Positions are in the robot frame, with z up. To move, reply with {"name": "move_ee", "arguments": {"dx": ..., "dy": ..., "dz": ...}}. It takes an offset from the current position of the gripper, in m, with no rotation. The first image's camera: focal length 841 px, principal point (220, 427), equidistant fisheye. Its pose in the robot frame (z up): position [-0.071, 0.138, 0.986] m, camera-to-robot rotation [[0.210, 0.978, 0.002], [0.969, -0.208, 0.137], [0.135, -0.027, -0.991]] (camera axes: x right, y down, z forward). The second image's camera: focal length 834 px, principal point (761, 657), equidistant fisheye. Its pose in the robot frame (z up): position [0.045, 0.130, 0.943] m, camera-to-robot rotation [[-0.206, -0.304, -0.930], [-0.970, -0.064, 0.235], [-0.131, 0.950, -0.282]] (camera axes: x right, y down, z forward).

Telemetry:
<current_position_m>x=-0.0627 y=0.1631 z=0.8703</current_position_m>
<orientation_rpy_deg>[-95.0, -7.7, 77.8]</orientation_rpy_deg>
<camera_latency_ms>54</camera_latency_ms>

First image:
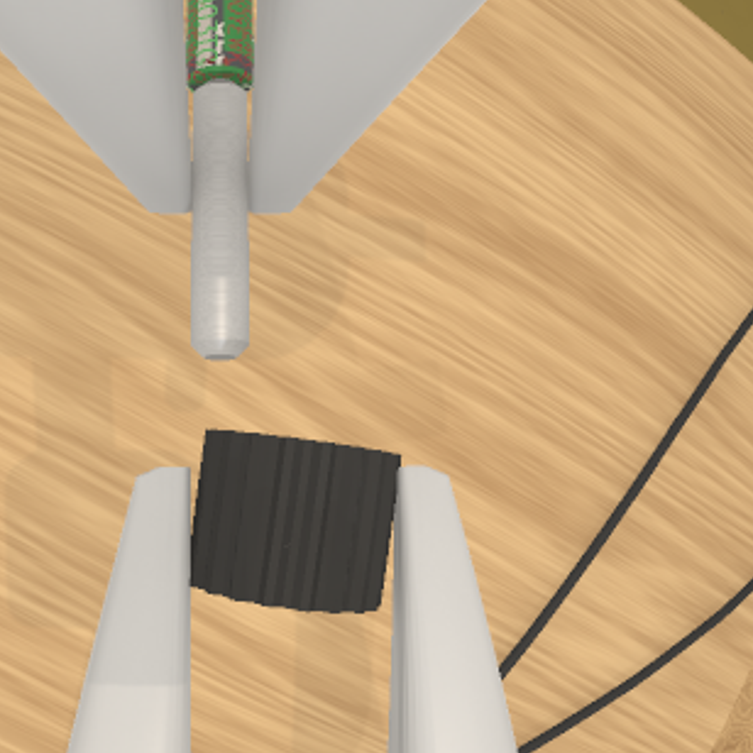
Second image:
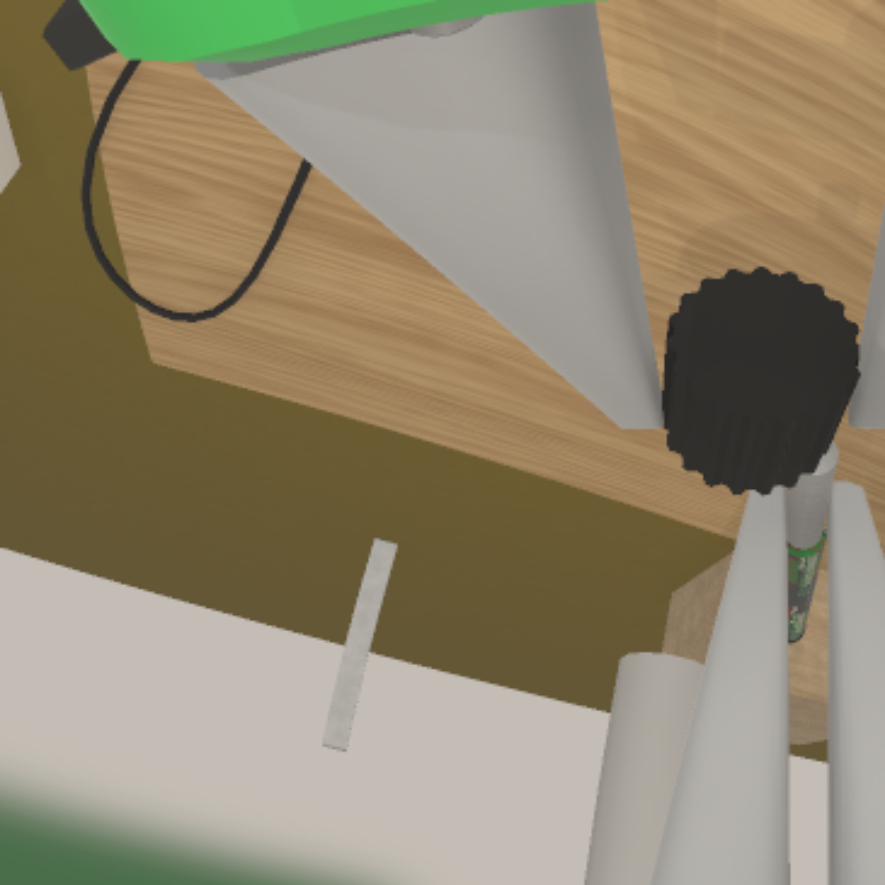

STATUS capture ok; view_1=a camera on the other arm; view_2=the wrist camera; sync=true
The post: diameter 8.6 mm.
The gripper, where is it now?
x=-0.0627 y=0.1631 z=0.8703

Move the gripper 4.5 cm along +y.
{"name": "move_ee", "arguments": {"dx": 0.0000, "dy": 0.0450, "dz": 0.0000}}

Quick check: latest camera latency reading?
54 ms

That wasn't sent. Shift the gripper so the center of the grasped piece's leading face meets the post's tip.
{"name": "move_ee", "arguments": {"dx": -0.0146, "dy": -0.0087, "dz": -0.0034}}
